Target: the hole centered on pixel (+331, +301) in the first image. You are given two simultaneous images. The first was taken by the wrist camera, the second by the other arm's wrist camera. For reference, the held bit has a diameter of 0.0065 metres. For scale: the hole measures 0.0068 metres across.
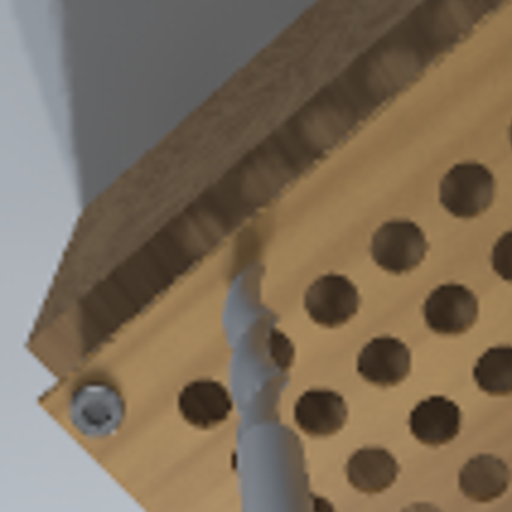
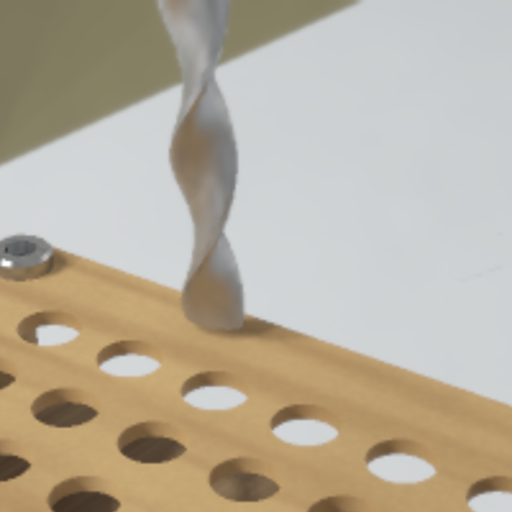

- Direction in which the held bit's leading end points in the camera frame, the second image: [0.07, 0.69, 0.72]
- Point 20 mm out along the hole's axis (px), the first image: [338, 356]
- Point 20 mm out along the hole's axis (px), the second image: [214, 201]
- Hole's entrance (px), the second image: [215, 390]
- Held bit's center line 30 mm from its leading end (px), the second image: [195, 39]
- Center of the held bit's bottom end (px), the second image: [213, 319]
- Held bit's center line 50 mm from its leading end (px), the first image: [273, 478]
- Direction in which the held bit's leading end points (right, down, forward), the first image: [-0.06, -0.54, 0.84]
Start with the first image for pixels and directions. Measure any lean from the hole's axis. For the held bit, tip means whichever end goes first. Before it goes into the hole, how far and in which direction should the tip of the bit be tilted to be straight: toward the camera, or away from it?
4.2° away from the camera
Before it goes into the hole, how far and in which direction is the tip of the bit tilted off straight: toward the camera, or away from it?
4.2° toward the camera
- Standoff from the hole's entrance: 1 mm
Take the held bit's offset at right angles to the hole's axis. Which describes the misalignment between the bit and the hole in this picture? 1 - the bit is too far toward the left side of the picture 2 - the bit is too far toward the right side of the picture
1
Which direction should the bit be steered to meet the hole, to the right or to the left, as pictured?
It should be steered to the right.
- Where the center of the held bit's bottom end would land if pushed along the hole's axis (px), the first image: [246, 279]
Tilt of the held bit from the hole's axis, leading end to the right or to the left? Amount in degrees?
Left, 3.5 degrees
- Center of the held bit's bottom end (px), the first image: [246, 282]
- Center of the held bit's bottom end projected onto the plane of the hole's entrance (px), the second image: [213, 331]
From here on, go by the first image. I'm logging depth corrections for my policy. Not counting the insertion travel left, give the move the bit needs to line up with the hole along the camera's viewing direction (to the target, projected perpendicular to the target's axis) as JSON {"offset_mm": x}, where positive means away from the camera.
{"offset_mm": 3}
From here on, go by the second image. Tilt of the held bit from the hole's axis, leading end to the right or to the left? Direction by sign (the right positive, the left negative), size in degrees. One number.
2.9
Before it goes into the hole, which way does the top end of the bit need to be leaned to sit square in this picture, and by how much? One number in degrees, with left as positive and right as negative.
-2.9°
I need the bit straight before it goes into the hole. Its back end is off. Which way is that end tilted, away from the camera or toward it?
Toward the camera.
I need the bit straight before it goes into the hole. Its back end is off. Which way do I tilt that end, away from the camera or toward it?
Away from the camera.
